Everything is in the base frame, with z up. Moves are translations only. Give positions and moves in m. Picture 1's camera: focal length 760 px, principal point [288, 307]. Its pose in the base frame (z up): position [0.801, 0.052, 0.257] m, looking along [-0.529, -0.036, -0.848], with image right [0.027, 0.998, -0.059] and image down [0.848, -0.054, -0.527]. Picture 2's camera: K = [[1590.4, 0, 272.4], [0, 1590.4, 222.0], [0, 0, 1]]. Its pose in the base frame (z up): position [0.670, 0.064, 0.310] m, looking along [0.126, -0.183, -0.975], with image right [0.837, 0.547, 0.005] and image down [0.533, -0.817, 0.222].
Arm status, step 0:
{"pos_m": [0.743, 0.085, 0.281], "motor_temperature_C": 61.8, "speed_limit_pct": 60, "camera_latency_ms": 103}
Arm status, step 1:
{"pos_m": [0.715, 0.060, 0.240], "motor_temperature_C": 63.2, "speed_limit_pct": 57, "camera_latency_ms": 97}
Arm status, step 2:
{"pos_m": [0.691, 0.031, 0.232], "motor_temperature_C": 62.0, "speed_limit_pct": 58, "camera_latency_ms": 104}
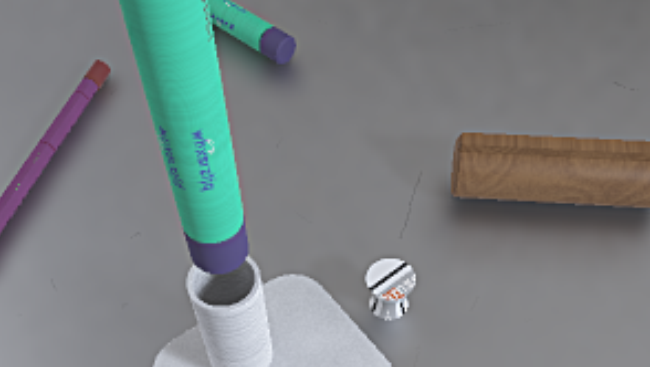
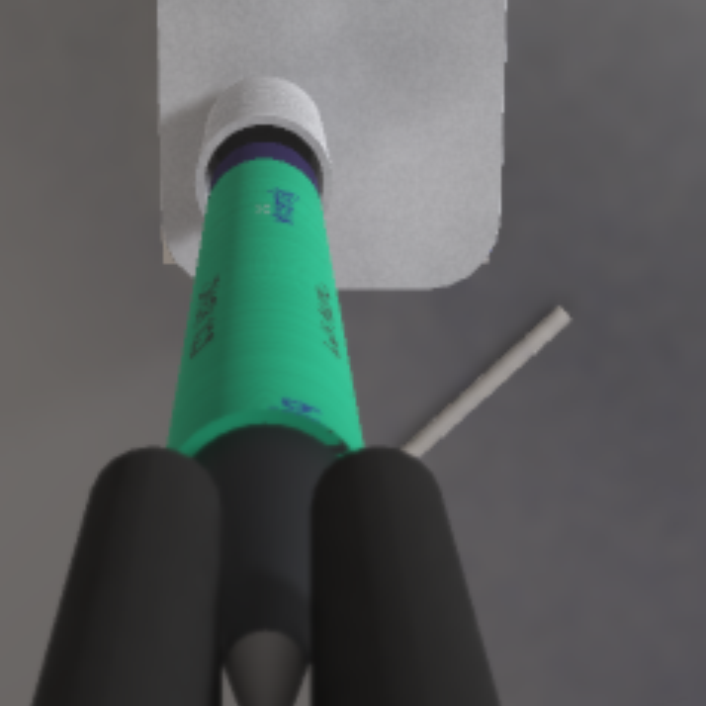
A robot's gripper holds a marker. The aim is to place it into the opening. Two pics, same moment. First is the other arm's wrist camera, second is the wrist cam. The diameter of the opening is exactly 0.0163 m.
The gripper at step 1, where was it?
[0.715, 0.060, 0.240]

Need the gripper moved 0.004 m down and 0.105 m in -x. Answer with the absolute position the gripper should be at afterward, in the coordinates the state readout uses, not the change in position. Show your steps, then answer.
Now at [0.691, 0.031, 0.232]
Move by [-0.105, 0.000, -0.004]
x: 0.691 - 0.105 = 0.586
y: 0.031 + 0.000 = 0.031
z: 0.232 - 0.004 = 0.228
Answer: [0.586, 0.031, 0.228]
